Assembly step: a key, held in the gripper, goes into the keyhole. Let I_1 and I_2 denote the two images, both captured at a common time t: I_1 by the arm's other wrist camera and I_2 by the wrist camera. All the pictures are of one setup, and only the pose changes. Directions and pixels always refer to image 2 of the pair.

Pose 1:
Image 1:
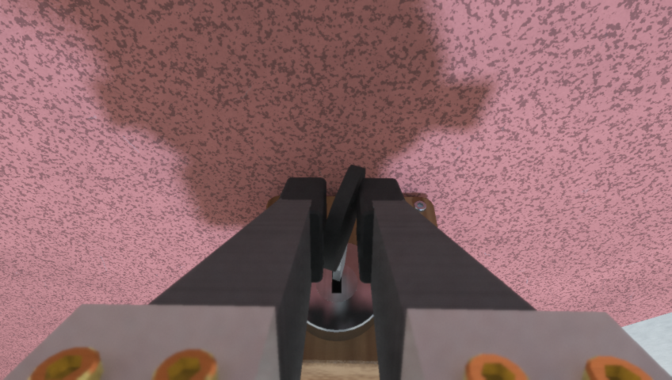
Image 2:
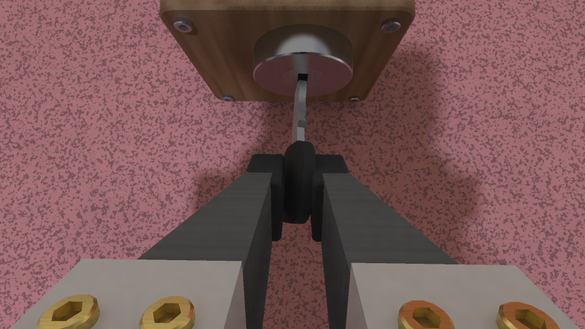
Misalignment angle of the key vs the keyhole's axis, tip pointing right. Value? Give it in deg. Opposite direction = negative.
3
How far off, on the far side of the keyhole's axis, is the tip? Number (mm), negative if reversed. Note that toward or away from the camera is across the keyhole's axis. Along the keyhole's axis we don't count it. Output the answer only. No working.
1.4
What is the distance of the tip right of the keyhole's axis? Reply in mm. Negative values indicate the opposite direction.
-0.1
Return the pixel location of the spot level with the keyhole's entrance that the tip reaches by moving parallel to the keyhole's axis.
(302, 81)
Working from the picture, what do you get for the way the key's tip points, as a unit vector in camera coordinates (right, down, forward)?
[0.07, -0.98, 0.16]
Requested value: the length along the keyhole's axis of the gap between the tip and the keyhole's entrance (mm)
0.2 mm

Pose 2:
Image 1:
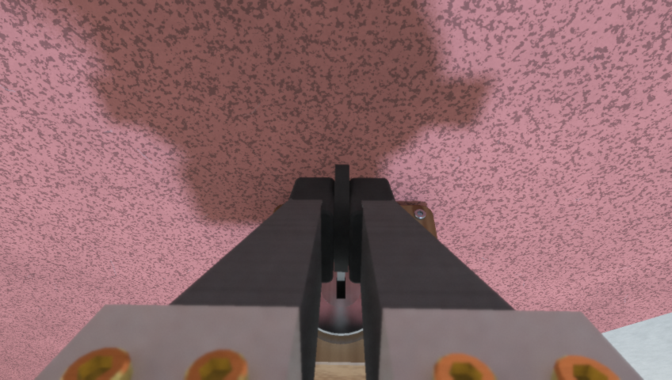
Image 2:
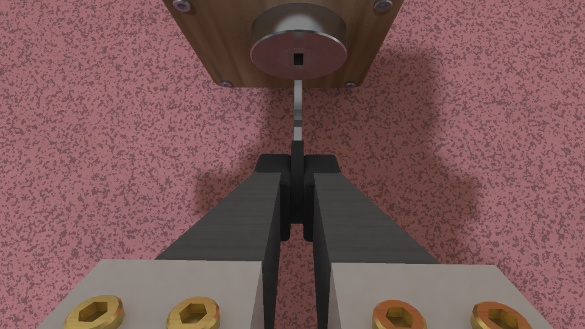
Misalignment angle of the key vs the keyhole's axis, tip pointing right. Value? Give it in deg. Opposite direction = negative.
0
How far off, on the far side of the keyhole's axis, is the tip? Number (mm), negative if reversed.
0.0
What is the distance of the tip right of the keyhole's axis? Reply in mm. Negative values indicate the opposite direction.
0.0
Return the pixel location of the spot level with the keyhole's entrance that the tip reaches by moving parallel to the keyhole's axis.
(298, 59)
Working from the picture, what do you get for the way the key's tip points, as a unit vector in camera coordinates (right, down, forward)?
[0.01, -0.99, 0.16]
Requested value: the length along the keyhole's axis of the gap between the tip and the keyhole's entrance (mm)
7.1 mm

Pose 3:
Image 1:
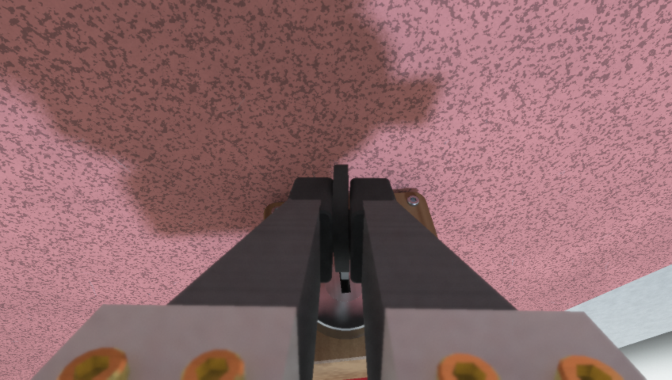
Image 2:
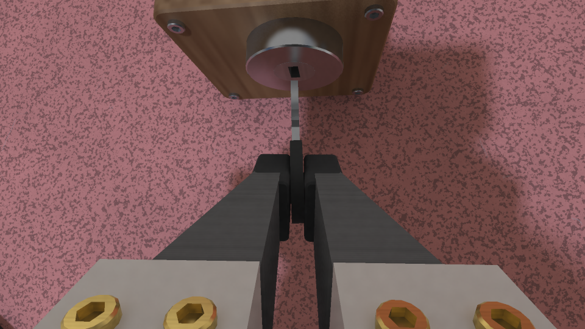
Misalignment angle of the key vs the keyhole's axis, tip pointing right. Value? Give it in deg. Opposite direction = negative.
-2
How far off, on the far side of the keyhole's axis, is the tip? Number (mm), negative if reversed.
0.3
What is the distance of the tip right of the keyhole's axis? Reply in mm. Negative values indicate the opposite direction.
0.0
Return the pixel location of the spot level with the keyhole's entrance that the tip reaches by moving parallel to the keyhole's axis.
(294, 72)
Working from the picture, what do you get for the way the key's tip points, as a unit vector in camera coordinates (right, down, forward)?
[-0.02, -0.99, 0.17]
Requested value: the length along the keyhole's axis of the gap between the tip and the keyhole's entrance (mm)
3.0 mm

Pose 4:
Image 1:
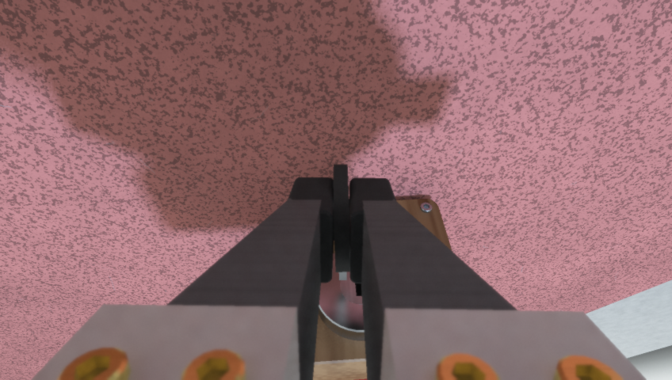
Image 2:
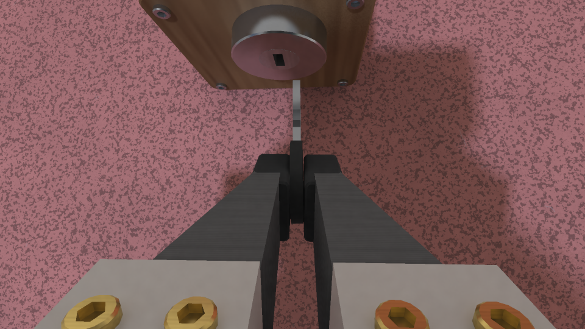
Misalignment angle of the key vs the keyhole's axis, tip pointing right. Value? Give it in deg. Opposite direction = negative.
-1
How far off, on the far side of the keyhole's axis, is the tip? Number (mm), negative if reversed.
-1.3
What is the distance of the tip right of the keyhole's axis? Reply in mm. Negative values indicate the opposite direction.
5.4
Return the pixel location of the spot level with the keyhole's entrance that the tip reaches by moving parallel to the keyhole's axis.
(296, 58)
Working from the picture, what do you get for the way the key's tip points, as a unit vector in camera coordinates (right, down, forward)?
[-0.01, -0.99, 0.16]
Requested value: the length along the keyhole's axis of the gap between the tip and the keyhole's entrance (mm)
7.5 mm

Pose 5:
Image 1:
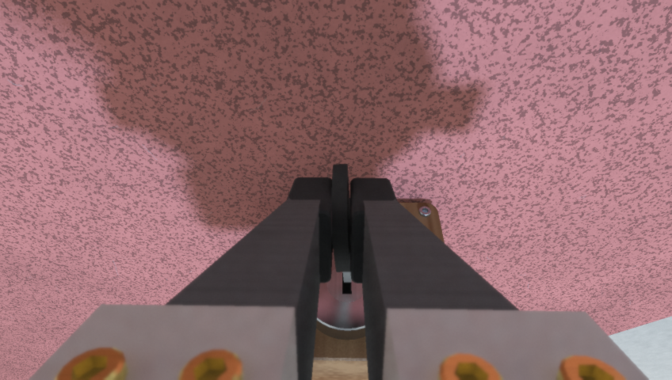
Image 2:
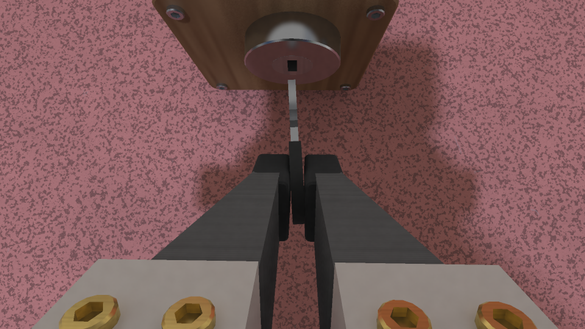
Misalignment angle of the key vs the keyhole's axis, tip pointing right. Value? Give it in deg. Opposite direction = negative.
-3
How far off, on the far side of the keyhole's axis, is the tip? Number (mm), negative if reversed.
-1.4
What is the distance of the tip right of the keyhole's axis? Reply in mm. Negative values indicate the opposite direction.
-0.1
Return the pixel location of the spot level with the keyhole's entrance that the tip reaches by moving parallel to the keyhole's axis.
(291, 63)
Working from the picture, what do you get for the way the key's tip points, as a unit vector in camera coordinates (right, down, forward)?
[-0.05, -0.99, 0.14]
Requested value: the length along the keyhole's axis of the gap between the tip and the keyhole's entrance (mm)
5.5 mm
